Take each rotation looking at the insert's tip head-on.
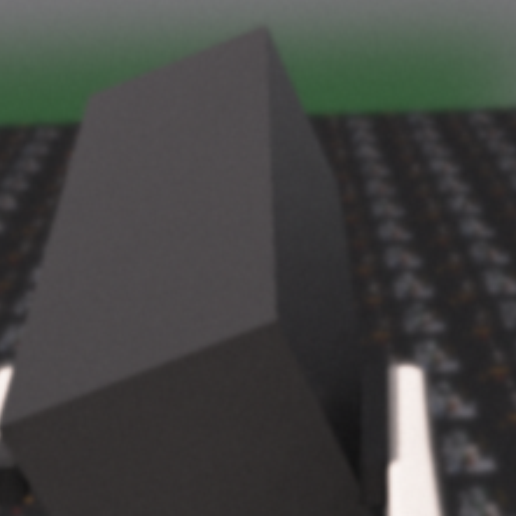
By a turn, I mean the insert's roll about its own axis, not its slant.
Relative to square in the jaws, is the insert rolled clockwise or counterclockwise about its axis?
clockwise
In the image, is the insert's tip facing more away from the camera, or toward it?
away
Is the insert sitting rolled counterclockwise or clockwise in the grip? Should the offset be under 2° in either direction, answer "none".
clockwise
